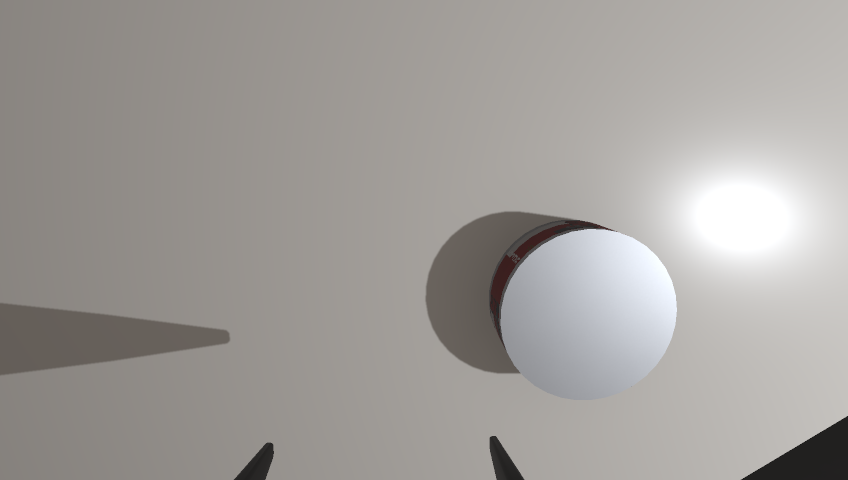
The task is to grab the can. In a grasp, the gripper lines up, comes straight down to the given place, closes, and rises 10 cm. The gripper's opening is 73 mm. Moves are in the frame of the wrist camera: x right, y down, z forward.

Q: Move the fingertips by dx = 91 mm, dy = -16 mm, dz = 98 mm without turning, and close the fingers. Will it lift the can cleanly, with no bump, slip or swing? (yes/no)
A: no
